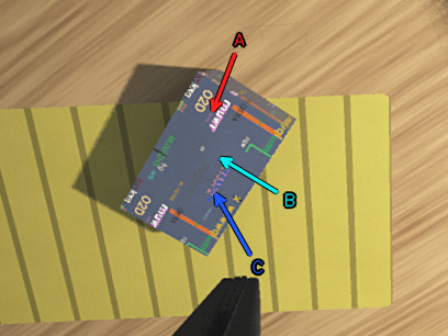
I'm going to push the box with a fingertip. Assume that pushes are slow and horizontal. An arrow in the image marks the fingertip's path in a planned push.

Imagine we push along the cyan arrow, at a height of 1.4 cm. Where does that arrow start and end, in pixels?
From (276, 191) to (221, 158)

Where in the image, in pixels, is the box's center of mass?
(213, 160)

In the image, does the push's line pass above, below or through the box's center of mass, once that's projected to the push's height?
Through it

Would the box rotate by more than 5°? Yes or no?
No
